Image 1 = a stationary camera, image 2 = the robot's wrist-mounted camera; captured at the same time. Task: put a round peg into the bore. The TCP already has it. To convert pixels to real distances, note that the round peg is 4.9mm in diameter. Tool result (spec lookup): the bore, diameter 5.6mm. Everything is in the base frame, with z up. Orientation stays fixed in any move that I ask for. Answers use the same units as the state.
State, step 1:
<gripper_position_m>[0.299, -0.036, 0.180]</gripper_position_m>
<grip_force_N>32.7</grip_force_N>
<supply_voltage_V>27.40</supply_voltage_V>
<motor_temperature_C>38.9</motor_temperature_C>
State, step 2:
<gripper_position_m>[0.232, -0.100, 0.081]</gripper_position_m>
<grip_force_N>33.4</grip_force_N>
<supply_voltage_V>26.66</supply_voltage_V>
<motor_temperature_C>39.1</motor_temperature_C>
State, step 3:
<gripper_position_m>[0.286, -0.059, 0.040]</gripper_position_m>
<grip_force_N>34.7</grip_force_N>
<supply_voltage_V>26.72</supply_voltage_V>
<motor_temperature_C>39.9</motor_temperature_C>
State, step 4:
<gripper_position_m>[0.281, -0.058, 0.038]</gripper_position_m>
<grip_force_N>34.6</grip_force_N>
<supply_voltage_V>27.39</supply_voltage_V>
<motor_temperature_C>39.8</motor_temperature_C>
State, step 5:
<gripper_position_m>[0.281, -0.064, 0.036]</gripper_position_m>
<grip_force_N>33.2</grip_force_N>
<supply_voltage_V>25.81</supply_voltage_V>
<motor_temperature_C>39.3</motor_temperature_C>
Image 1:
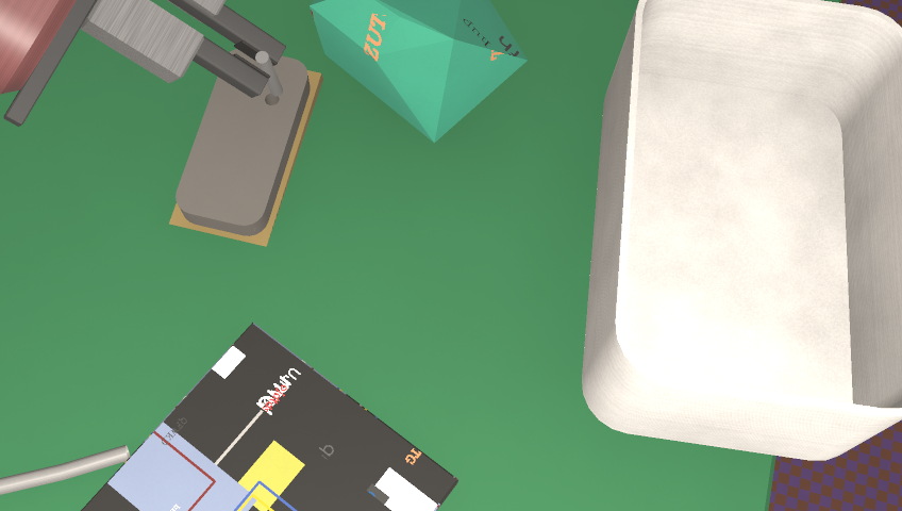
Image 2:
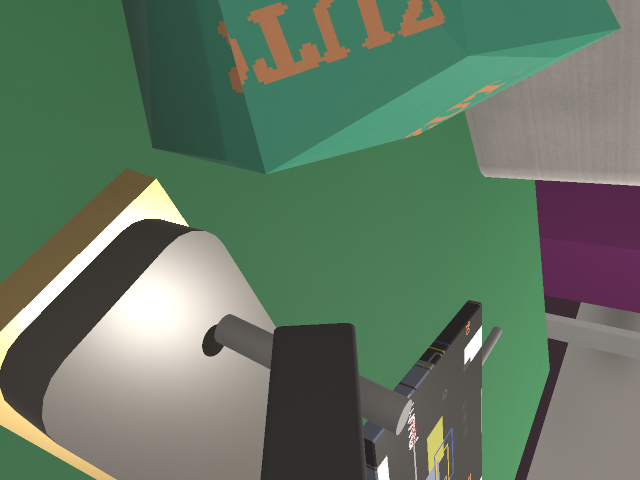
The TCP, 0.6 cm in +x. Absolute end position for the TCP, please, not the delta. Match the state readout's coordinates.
[0.287, -0.064, 0.036]
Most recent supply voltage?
25.81 V
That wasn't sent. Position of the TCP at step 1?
[0.299, -0.036, 0.180]
